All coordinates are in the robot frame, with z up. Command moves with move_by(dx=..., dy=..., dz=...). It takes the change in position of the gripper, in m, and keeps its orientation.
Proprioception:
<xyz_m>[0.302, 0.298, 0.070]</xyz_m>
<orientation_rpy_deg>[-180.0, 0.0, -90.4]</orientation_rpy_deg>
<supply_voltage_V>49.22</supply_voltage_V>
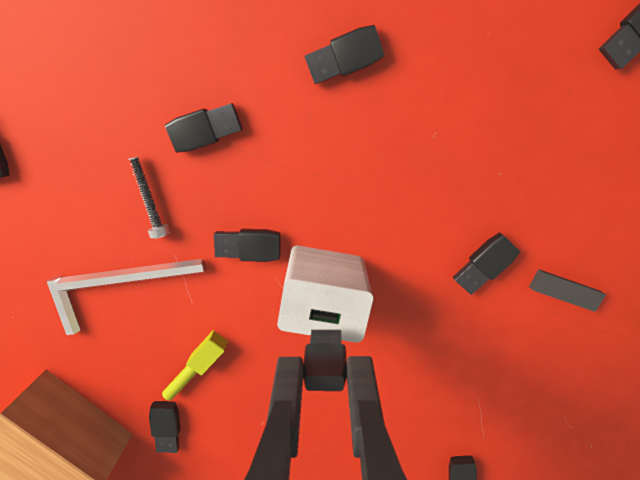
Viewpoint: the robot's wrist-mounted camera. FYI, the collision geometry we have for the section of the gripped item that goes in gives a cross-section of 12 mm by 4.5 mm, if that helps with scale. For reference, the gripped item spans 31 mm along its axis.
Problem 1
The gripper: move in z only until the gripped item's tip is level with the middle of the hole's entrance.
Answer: move_by(dx=0.000, dy=0.000, dz=-0.006)
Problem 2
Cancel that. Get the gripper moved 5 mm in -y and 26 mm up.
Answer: move_by(dx=0.000, dy=-0.005, dz=0.026)
